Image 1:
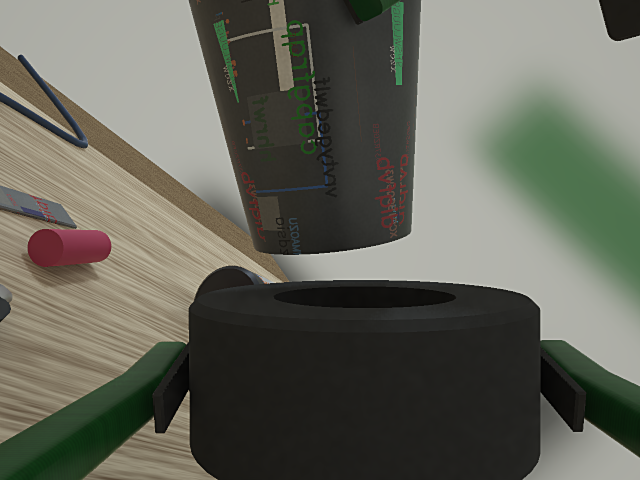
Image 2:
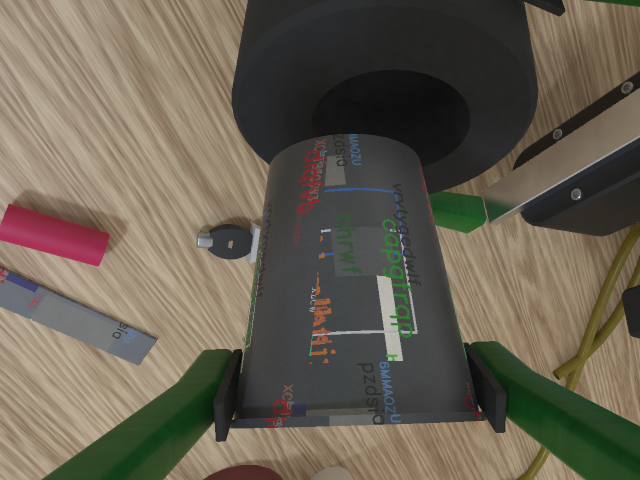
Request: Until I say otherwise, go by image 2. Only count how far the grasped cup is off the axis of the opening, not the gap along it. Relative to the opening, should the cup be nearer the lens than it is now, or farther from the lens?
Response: Nearer
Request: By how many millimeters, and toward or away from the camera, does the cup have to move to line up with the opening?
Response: 1.5 mm toward the camera.
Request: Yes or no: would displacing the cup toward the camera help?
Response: Yes
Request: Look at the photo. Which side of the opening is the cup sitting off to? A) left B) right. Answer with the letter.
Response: A
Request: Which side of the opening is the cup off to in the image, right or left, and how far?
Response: Left, 13.1 mm
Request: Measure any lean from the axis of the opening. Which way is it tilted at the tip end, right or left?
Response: left
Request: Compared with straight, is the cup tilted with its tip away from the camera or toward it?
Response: It's tilted with its tip toward the camera.
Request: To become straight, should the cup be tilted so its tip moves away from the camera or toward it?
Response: It should be tilted so its tip moves away from the camera.
